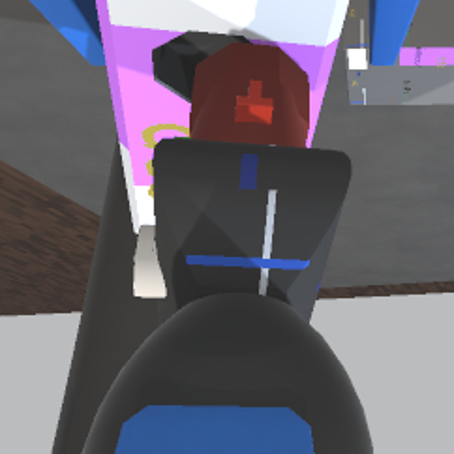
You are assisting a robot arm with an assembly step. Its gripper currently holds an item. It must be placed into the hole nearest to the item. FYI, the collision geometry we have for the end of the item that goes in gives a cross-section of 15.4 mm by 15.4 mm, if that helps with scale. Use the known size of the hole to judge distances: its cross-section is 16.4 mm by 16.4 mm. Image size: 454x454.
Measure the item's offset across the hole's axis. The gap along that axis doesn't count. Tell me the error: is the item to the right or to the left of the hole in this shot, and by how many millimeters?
To the right, 5 millimeters
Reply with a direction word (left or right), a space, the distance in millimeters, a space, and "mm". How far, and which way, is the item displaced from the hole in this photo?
right 5 mm
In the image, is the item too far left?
No
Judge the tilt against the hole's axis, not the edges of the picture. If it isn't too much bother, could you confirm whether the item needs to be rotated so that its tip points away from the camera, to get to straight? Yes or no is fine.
No
